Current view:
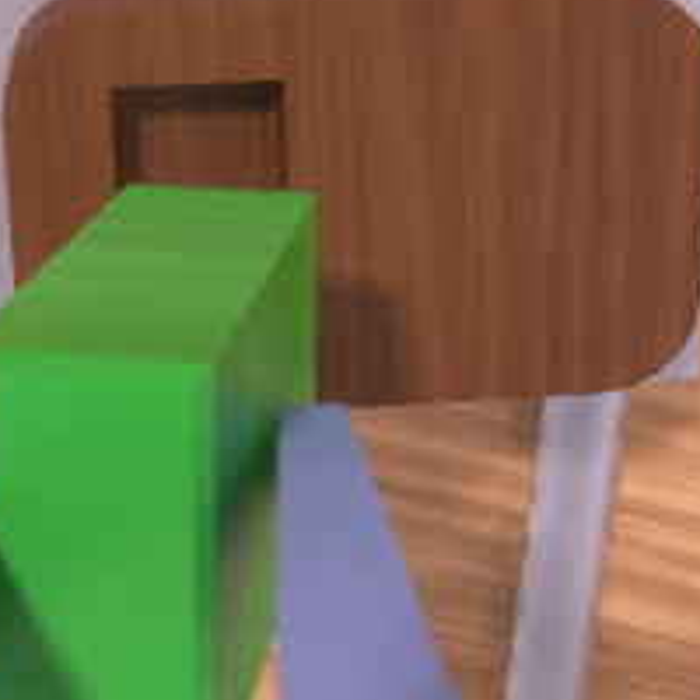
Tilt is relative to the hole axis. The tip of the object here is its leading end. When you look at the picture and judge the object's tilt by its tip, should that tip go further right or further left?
The tip should go further left.

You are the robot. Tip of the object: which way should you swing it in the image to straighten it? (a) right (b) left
b

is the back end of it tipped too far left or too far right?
left

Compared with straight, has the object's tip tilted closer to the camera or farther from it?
Farther from the camera.
